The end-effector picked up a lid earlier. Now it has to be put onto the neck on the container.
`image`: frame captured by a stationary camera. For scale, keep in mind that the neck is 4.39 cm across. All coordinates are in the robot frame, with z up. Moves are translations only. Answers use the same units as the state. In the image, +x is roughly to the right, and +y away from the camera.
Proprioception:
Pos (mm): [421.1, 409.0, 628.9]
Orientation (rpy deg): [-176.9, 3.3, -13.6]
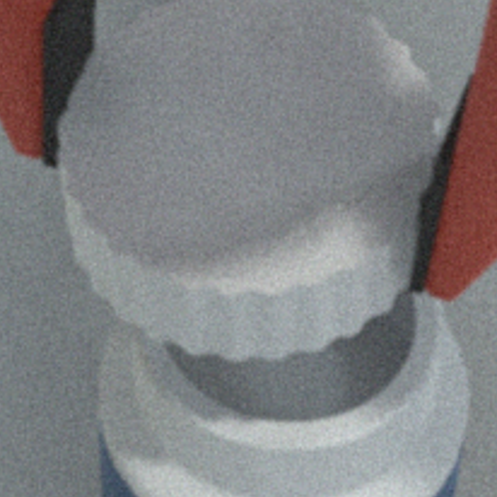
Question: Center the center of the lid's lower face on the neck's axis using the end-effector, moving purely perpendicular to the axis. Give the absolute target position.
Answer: [427.3, 405.5, 628.9]
